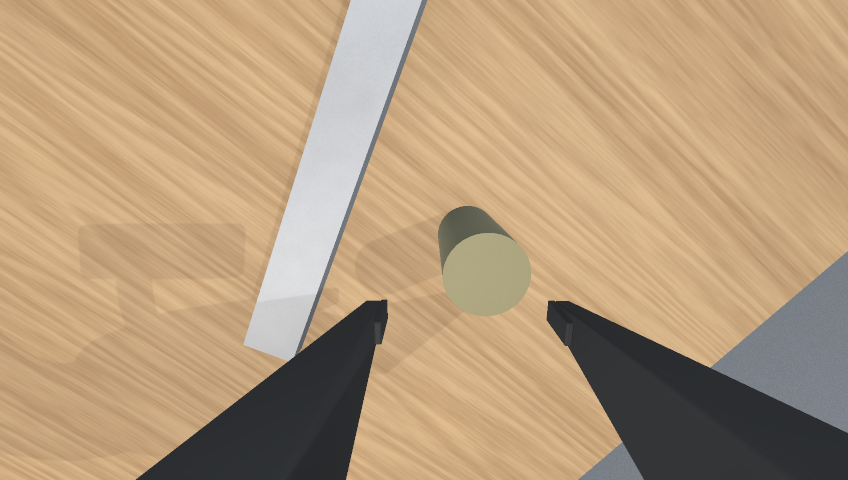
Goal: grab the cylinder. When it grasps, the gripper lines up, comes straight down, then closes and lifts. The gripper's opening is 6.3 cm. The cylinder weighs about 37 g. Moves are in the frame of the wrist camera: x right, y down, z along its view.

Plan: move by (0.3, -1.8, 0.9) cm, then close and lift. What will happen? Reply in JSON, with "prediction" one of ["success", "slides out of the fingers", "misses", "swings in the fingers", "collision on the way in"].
{"prediction": "success"}

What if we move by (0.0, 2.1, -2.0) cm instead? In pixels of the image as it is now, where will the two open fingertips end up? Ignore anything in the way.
(381, 384) and (568, 385)
